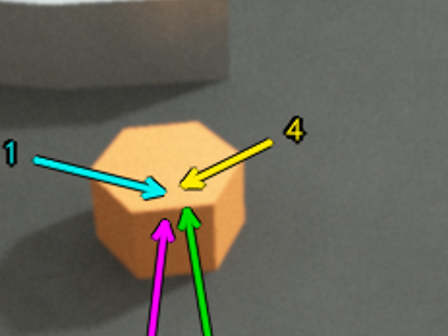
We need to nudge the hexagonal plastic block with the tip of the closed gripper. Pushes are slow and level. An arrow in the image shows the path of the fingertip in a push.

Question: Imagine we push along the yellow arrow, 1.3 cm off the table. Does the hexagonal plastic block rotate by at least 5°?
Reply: No.

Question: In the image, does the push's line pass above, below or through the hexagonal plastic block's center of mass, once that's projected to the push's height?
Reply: Through it

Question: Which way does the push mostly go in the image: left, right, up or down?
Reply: left

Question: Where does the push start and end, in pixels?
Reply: From (269, 142) to (184, 184)
